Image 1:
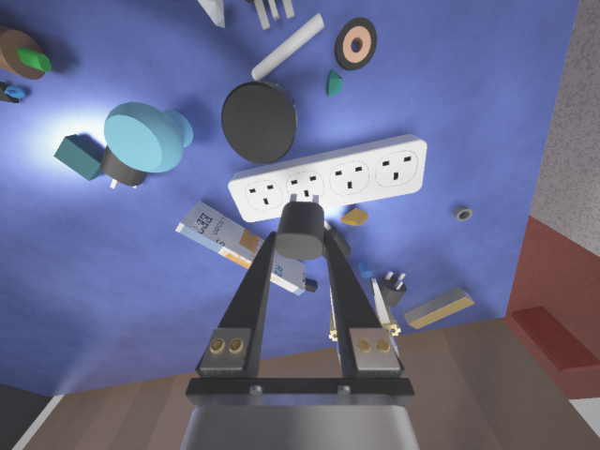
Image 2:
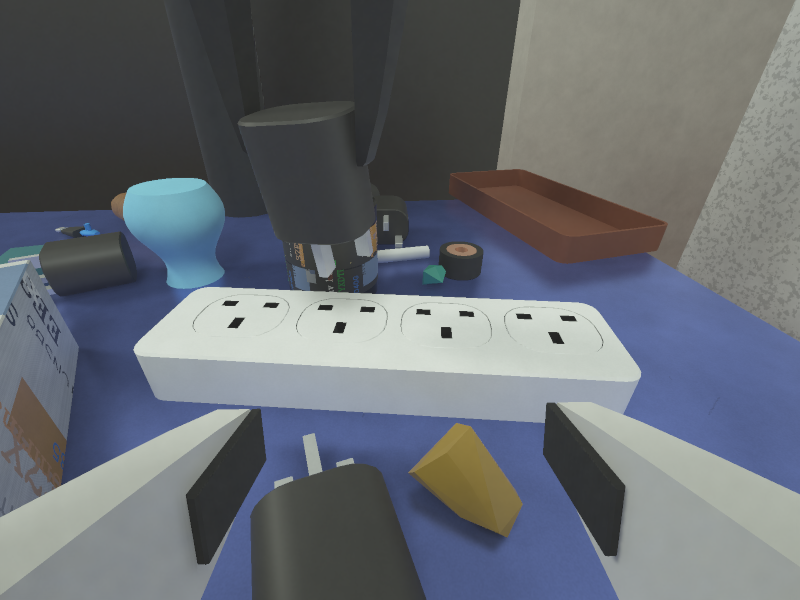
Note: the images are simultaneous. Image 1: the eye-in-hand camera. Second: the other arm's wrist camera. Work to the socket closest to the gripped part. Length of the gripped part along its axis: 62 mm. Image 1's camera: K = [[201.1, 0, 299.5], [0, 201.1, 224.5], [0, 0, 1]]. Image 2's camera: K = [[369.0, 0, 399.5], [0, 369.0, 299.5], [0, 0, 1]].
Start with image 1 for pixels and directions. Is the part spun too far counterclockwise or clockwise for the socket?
Clockwise
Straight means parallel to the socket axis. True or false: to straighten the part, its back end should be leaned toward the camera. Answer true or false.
true
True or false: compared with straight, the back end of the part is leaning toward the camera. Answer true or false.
false
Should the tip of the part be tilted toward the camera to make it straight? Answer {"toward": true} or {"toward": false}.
{"toward": false}
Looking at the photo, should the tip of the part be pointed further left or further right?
It should be pointed further left.
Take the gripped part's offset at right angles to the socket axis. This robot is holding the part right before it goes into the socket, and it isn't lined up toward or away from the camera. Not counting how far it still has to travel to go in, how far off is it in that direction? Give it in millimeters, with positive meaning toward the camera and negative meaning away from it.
-2.7 mm
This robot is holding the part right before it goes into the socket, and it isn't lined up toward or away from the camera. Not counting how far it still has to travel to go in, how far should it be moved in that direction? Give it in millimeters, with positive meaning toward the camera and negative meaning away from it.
+2.7 mm
